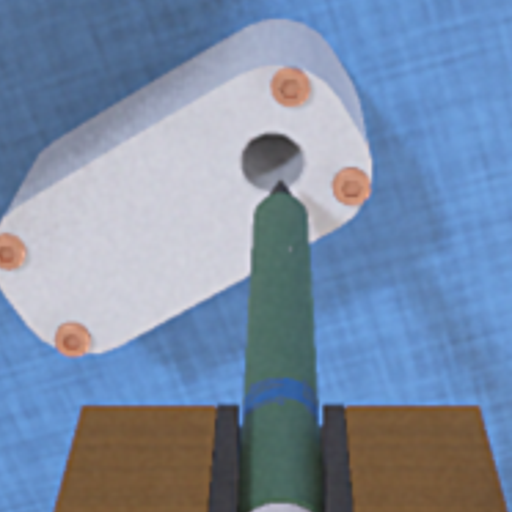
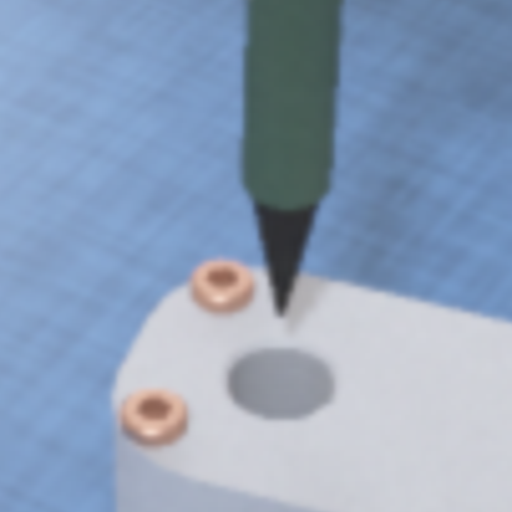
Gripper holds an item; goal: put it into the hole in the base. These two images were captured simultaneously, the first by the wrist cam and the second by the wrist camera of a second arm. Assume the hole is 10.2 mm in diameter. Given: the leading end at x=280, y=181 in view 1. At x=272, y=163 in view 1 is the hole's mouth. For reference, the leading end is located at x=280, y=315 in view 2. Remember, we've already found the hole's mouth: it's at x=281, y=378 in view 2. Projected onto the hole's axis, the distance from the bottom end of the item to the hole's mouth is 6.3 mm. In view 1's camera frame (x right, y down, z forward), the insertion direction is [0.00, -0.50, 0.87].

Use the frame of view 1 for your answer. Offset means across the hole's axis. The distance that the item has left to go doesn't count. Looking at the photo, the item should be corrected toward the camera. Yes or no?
Yes
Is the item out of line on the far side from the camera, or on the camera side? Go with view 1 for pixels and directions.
On the far side from the camera, 0.9 mm.
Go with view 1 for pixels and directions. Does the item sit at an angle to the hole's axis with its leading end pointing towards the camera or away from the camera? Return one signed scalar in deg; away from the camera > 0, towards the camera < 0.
0
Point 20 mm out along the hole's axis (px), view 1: x=270, y=208
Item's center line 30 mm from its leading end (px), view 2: x=293, y=37
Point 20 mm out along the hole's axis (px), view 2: x=288, y=207
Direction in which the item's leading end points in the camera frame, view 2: [-0.04, 0.68, 0.74]
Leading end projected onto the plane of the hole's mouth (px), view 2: x=278, y=366
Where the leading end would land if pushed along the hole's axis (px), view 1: x=280, y=168
